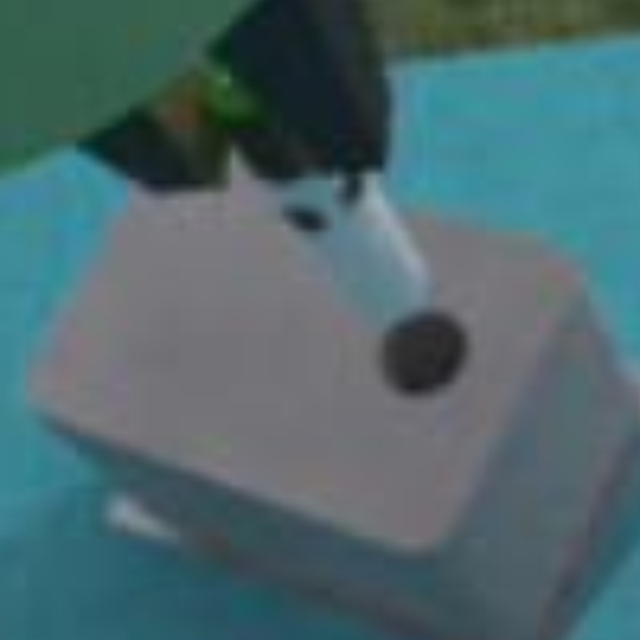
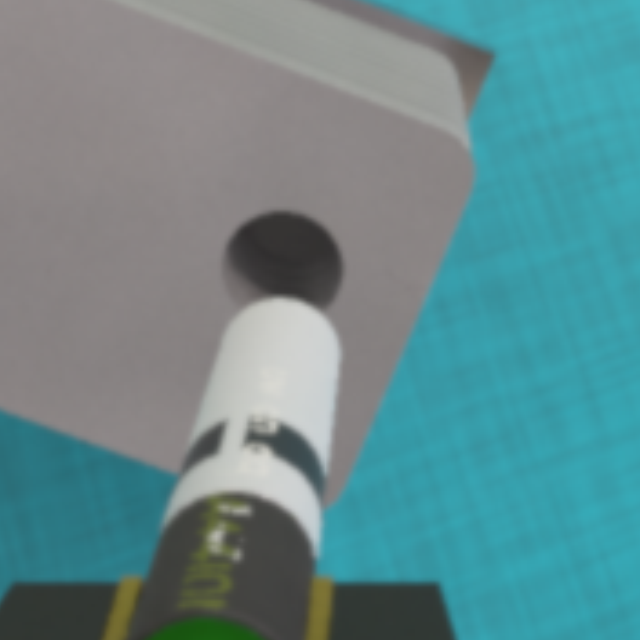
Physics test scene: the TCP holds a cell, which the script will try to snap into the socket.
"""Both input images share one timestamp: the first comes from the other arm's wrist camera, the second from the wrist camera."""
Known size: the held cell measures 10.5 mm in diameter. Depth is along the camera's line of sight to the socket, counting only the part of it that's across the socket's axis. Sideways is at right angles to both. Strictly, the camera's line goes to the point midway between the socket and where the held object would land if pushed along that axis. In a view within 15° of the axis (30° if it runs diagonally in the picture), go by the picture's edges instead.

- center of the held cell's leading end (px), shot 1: (386, 287)
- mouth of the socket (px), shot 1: (422, 352)
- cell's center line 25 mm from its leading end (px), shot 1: (311, 176)
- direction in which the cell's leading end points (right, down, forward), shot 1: [0.33, 0.45, 0.83]
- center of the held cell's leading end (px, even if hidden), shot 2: (280, 352)
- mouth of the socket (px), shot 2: (282, 269)
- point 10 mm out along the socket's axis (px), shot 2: (272, 308)
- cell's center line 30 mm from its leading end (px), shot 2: (238, 550)
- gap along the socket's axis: 0.0182 m
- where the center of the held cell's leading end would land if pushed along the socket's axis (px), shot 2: (297, 275)
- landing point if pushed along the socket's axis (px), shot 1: (433, 356)
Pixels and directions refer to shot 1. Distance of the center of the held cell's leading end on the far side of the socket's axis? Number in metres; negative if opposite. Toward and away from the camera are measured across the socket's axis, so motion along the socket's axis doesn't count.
-0.0014
